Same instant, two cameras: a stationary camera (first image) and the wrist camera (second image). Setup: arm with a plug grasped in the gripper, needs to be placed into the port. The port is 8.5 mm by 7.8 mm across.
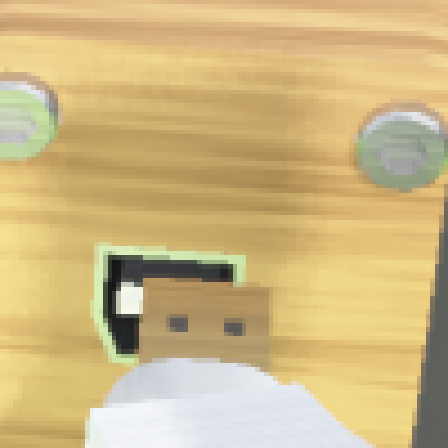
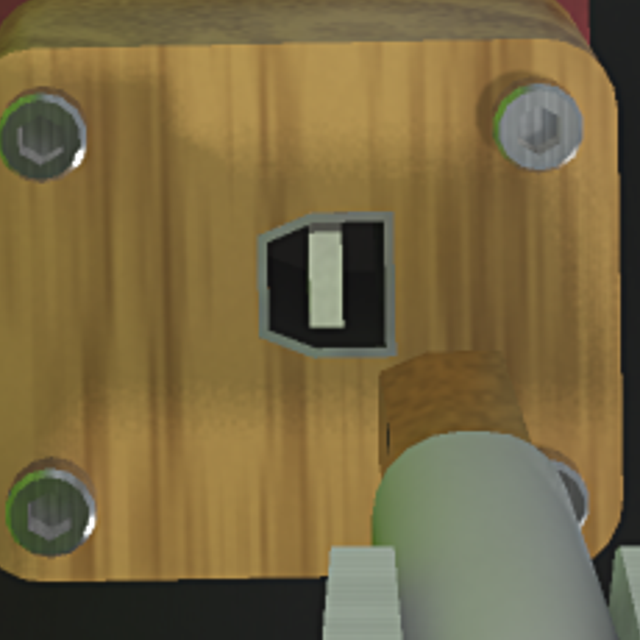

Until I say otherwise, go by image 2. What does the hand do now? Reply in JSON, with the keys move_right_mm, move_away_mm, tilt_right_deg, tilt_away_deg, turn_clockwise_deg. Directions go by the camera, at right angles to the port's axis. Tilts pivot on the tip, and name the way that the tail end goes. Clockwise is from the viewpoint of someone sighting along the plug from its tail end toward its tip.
{"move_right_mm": -5.8, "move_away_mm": -3.4, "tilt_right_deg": -1, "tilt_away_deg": -2, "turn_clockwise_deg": -1}
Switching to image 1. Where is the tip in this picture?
[202, 329]
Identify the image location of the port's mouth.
[166, 308]
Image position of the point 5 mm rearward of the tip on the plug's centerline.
[201, 370]
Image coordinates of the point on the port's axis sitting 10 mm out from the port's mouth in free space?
[156, 390]
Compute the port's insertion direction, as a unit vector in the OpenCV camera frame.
[0.15, -0.60, 0.79]
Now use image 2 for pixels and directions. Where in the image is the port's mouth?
[326, 285]
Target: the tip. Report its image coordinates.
[439, 414]
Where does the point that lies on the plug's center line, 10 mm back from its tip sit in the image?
[463, 513]
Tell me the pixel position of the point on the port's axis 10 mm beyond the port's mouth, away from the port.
[332, 355]
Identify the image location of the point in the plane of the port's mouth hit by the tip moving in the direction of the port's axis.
[420, 322]
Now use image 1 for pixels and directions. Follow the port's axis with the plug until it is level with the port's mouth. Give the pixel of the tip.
[213, 231]
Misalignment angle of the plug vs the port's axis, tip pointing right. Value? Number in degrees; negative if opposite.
-2.1
